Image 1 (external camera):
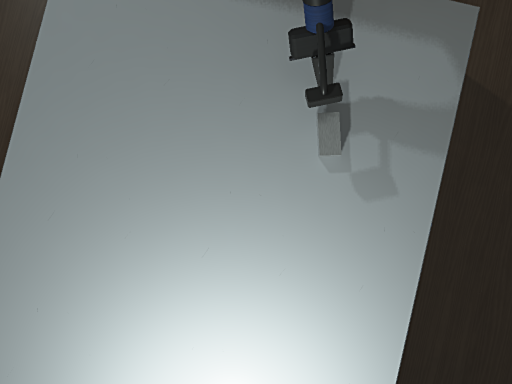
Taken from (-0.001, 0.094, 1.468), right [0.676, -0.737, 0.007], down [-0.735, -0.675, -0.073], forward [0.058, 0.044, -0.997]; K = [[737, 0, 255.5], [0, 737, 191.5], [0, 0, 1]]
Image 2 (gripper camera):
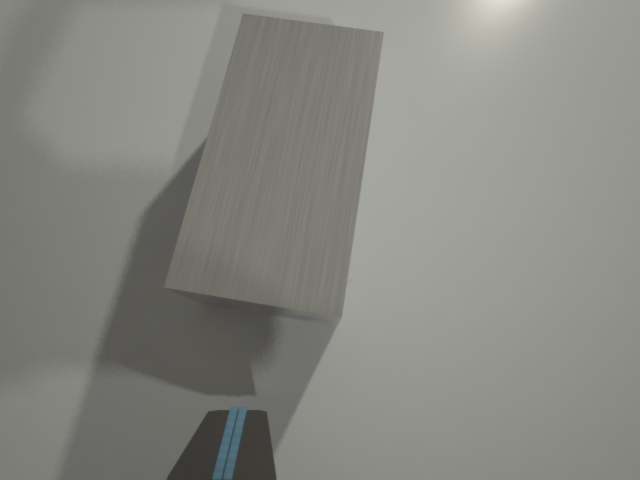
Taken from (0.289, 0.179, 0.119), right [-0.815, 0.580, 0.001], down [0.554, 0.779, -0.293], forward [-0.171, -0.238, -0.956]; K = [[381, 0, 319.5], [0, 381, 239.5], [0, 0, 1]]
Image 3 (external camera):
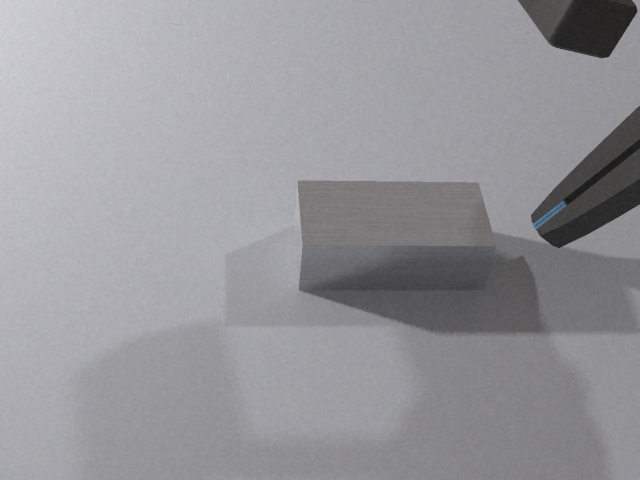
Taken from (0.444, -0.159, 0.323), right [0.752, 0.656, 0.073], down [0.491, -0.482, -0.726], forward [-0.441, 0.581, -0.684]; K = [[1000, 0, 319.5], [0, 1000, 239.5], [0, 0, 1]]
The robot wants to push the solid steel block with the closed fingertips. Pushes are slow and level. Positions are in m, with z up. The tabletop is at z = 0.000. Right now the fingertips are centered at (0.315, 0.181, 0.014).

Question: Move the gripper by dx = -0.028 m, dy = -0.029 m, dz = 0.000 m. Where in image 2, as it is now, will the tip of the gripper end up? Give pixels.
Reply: (271, 268)

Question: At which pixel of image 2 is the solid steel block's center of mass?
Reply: (289, 170)

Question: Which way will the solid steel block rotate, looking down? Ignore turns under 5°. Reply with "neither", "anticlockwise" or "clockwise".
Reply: neither

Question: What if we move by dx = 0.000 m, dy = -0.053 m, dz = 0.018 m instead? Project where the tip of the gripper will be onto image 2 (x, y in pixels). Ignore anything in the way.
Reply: (107, 239)

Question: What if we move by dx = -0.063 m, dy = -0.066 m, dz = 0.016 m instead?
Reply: (296, 80)

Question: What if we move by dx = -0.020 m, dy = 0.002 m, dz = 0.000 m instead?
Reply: (311, 382)

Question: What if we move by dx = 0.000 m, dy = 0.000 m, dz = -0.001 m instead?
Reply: (242, 425)
